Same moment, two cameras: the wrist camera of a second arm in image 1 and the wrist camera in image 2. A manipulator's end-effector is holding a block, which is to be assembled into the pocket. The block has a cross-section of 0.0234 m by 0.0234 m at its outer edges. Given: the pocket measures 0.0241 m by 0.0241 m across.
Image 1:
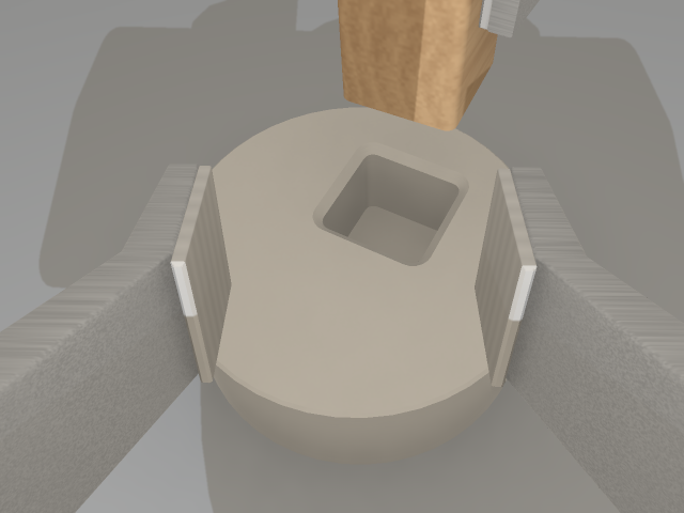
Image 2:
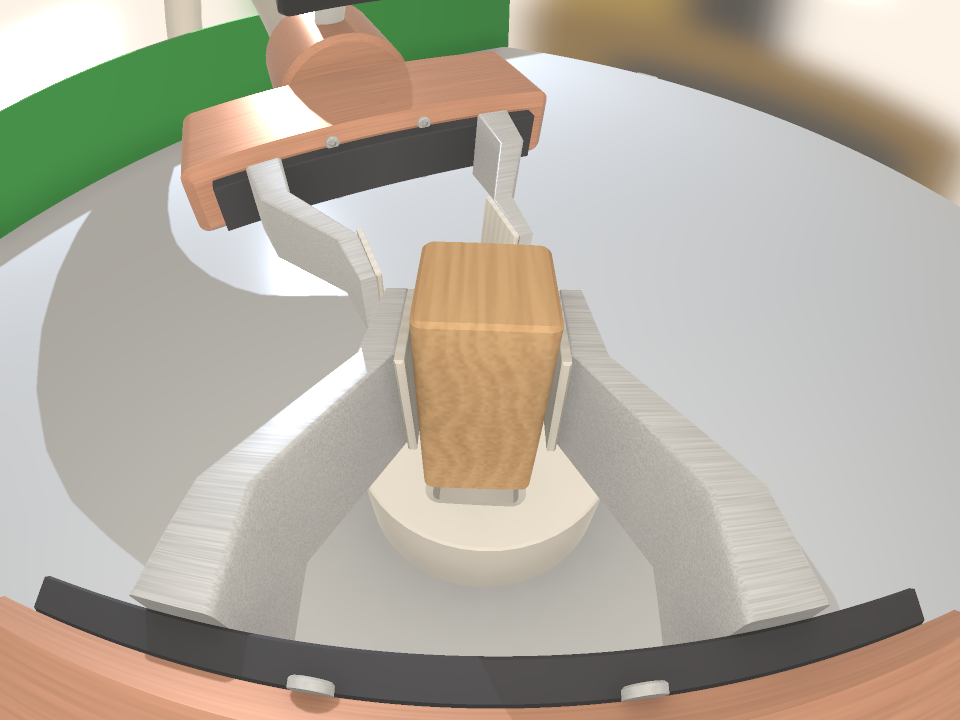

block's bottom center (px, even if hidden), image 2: (477, 446)
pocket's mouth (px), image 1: (391, 200)
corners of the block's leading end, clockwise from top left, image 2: (434, 408), (522, 411), (526, 488), (427, 485)
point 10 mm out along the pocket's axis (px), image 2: (478, 442)
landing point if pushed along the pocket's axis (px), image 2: (476, 498)
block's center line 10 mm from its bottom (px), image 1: (421, 38)
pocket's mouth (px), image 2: (477, 462)
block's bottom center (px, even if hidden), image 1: (419, 80)
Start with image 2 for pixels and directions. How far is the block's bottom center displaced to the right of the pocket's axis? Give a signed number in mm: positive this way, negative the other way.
-0.1
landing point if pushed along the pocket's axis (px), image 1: (413, 163)
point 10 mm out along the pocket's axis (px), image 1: (392, 170)
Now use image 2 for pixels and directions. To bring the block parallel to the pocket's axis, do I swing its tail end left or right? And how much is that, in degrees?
1° left
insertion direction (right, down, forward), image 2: [-0.01, 0.71, 0.70]
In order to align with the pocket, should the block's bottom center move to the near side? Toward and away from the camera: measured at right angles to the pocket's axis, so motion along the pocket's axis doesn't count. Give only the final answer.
no
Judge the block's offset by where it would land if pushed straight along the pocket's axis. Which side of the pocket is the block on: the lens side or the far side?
the lens side
